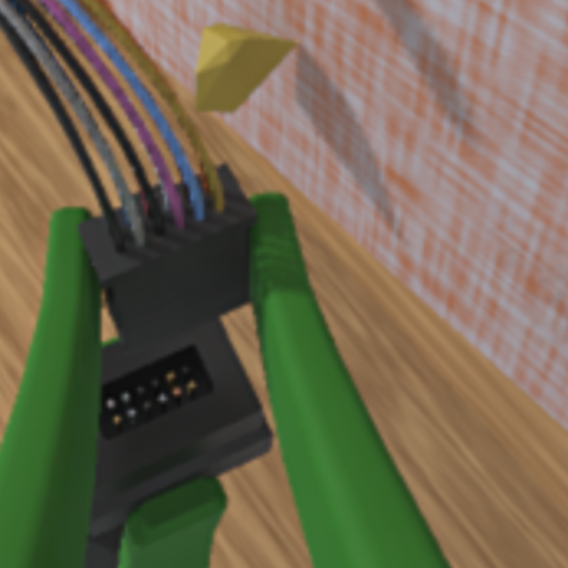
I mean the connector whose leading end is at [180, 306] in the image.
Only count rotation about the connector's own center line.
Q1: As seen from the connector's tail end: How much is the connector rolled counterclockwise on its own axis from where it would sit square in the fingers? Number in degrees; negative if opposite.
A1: +19.9
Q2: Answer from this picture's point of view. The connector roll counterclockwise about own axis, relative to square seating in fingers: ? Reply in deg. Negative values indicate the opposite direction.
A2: +19.9
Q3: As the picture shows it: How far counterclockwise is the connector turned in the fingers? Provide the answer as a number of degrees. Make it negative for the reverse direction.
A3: +19.9
